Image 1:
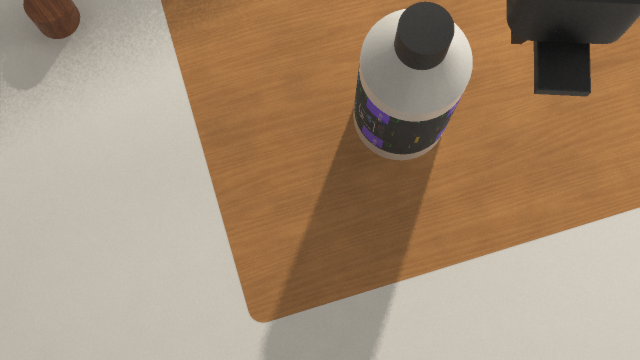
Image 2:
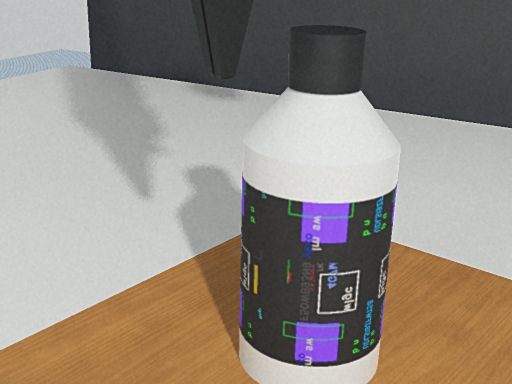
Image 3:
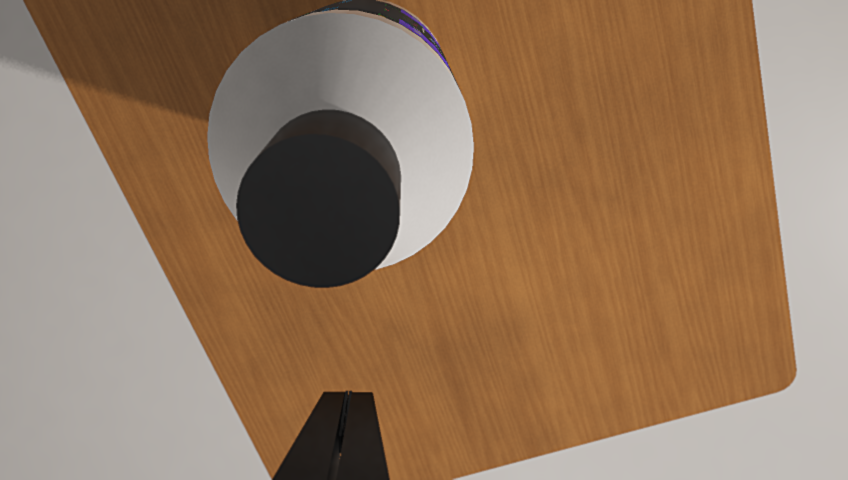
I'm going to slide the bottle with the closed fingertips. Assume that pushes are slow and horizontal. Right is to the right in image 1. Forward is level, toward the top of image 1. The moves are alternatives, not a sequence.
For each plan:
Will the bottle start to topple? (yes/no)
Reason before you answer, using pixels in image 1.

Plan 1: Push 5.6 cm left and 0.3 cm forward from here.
Center of mass: (408, 85)
Path: (515, 35) to (404, 30)
The push is 12.8 cm up, and the edge of the base is 3.0 cm past the center of mass.
Tipping takes table friction over about 0.2, and most tables have more.
Answer: yes

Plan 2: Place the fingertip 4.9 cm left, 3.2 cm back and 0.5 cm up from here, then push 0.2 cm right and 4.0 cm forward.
Center of mass: (408, 85)
Path: (422, 91) to (424, 15)
The push is 13.2 cm up, and the edge of the base is 3.0 cm past the center of mass.
Tipping takes table friction over about 0.2, and most tables have more.
Answer: yes
